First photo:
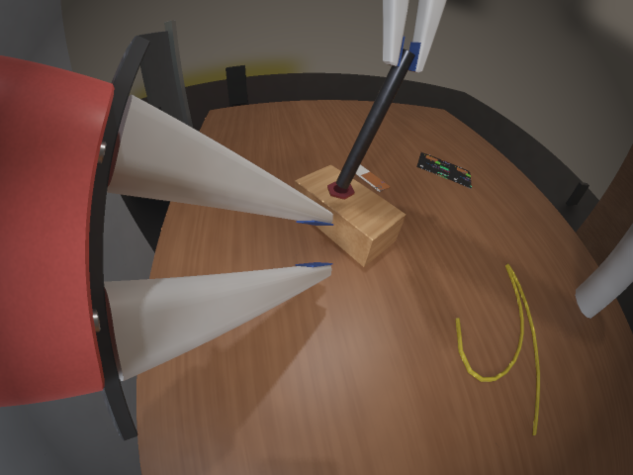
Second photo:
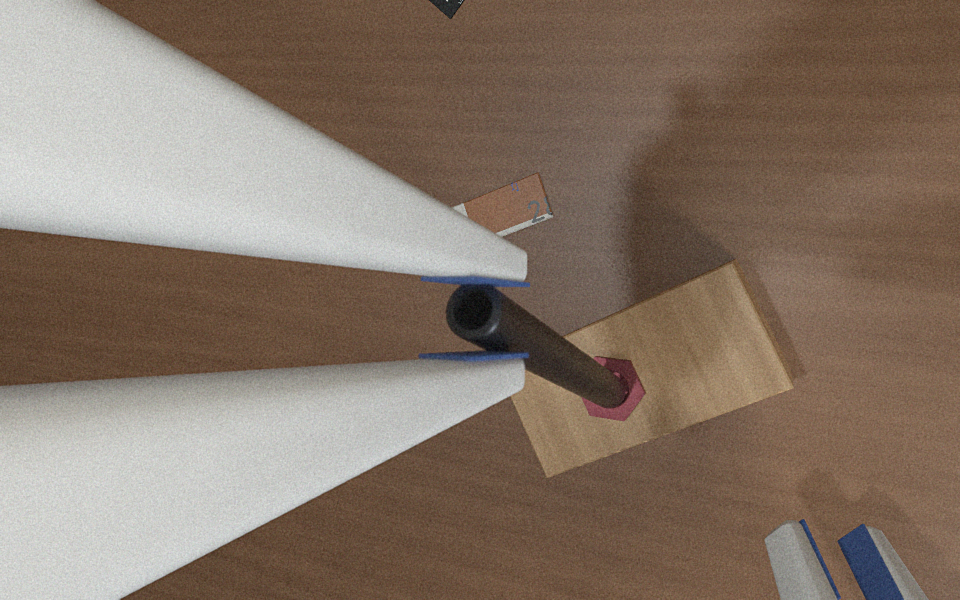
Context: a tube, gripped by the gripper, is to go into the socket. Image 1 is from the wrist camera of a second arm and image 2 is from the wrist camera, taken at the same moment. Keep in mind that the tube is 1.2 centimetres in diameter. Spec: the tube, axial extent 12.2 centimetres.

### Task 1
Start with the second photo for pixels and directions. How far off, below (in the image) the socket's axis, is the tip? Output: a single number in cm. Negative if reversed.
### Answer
0.0

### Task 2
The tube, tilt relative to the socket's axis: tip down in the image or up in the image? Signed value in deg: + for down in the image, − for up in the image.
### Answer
18.9

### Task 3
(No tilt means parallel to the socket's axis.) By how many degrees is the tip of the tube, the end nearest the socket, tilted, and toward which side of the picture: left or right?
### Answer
1.5° to the right

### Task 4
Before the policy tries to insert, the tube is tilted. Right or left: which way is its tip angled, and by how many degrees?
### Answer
Right, 1.5 degrees

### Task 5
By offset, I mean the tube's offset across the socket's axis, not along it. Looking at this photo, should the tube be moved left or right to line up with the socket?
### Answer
It should be moved left.
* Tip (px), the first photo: [342, 184]
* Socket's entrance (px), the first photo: [341, 188]
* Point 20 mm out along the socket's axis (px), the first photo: [343, 169]
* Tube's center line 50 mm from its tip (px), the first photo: [367, 133]
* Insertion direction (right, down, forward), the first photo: [-0.04, 0.66, 0.75]
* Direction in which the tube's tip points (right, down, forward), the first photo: [-0.35, 0.70, 0.63]
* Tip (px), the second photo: [608, 391]
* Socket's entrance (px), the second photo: [609, 389]
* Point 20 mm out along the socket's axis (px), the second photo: [596, 401]
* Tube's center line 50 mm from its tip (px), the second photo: [570, 368]
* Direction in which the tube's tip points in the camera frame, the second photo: [0.38, 0.24, 0.89]
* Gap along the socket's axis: 0.5 cm
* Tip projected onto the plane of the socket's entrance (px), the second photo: [611, 388]
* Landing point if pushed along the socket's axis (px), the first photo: [341, 189]
